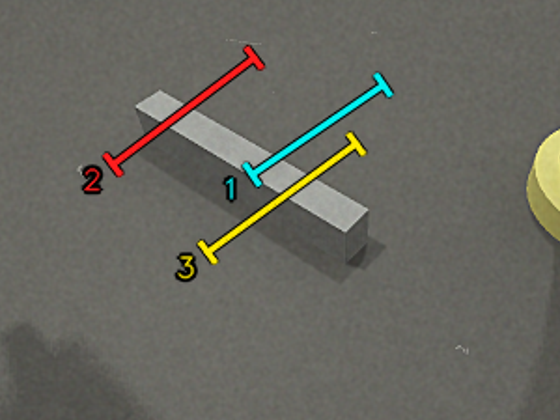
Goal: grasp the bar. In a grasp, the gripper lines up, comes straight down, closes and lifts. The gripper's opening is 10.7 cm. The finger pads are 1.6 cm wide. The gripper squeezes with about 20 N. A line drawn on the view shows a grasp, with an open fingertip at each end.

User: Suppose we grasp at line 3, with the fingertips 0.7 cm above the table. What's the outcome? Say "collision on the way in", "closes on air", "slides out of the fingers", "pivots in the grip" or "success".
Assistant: success
